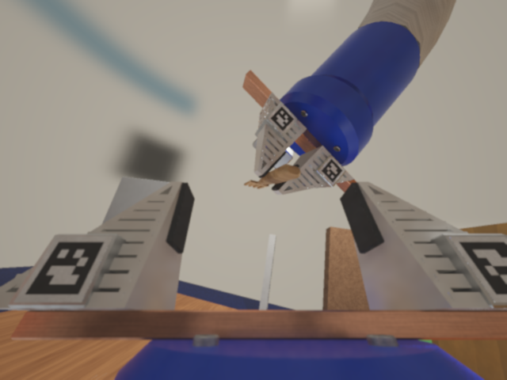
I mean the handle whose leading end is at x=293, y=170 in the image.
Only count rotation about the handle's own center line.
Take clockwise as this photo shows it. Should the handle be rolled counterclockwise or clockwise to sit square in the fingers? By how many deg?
29 degrees clockwise

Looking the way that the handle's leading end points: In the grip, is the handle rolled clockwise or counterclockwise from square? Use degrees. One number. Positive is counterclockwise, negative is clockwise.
-29

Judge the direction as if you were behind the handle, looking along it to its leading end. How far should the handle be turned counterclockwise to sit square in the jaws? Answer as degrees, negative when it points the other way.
29
